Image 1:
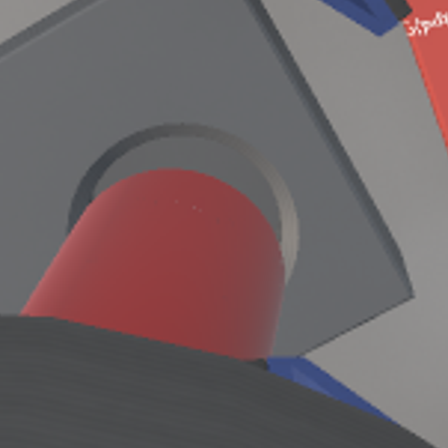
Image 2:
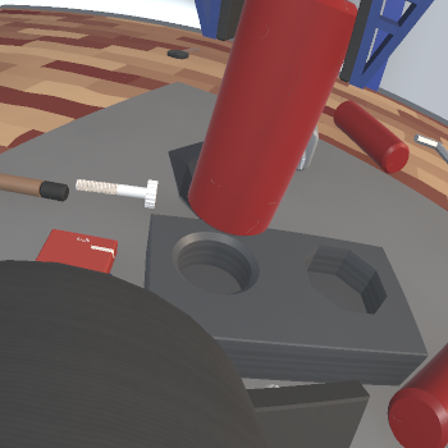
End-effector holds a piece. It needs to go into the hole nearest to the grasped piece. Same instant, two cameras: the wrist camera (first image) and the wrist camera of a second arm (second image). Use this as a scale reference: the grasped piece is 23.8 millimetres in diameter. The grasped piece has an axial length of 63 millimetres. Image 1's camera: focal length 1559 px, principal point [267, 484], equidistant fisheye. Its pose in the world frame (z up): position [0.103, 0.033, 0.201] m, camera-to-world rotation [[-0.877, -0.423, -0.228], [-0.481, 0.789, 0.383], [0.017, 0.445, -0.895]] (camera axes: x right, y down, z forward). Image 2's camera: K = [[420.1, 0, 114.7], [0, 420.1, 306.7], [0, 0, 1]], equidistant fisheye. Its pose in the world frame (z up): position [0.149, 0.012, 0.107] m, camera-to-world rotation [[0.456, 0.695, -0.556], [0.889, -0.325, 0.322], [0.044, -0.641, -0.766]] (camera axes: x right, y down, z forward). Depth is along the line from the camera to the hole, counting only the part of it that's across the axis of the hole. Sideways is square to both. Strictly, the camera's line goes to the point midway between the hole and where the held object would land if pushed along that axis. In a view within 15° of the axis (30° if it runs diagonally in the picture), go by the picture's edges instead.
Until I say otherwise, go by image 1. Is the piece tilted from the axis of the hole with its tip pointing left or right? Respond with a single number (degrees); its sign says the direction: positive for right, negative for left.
5
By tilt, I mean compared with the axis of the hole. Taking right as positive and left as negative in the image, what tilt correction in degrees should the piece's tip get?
-5°
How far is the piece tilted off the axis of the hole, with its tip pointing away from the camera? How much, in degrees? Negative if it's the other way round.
-1
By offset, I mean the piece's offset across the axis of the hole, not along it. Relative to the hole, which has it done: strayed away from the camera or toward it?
toward
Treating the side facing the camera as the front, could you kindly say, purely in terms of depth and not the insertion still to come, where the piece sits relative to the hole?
In front of it
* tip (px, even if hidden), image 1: [176, 269]
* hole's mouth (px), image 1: [182, 236]
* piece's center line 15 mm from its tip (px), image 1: [157, 319]
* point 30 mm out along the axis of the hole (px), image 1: [173, 323]
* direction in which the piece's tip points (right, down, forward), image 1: [0.08, -0.46, 0.89]
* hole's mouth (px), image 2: [216, 260]
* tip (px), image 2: [227, 211]
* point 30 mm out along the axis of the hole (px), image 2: [238, 180]
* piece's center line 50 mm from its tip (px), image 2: [291, 39]
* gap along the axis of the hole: 21.2 mm
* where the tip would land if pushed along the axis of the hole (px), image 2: [212, 265]
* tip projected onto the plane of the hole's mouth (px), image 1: [183, 213]
